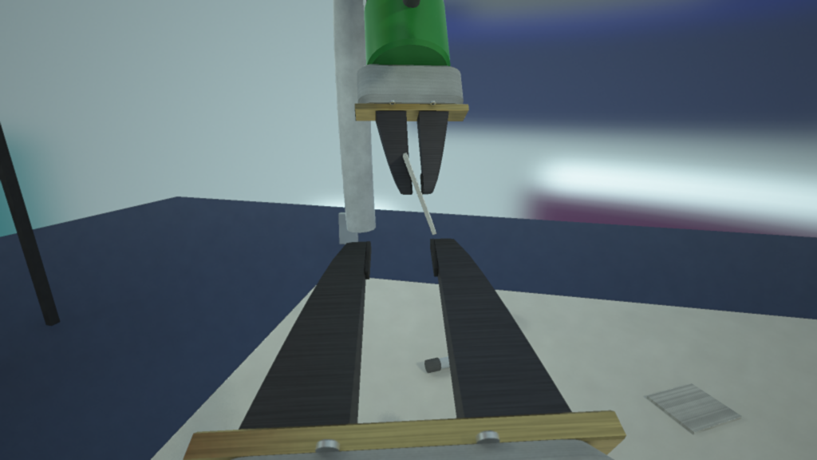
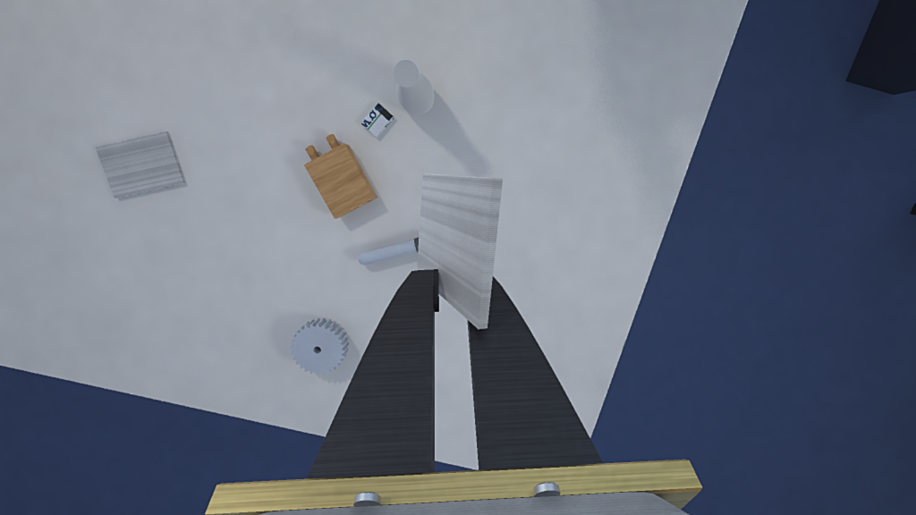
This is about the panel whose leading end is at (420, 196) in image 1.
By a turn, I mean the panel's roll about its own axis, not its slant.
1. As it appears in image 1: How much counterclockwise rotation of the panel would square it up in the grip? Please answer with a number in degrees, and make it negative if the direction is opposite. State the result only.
-21

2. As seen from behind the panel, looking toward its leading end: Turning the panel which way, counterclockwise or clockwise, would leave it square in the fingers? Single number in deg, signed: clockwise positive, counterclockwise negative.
-21
